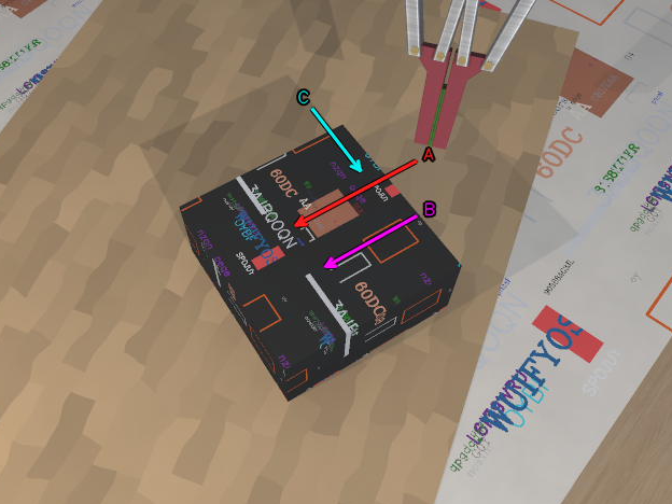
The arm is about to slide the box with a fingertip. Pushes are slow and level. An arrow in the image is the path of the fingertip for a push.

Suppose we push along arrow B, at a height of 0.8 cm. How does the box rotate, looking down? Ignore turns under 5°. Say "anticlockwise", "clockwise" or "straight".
straight
